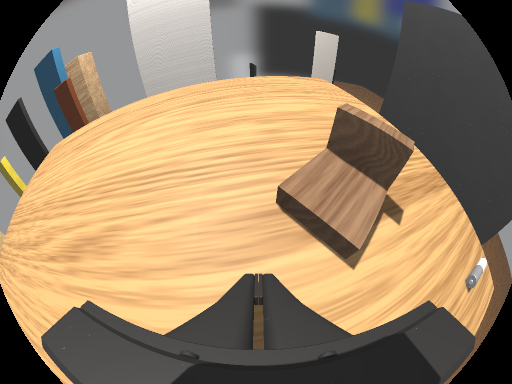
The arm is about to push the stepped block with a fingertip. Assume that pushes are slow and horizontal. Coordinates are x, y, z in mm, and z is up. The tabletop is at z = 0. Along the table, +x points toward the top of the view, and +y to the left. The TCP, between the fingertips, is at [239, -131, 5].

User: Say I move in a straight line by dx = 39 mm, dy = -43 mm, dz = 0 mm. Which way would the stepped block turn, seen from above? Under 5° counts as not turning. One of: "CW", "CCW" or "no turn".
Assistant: no turn

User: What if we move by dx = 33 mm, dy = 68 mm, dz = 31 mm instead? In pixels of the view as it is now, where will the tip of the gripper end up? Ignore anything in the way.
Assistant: [133, 189]

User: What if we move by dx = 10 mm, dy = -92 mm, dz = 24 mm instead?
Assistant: [416, 225]
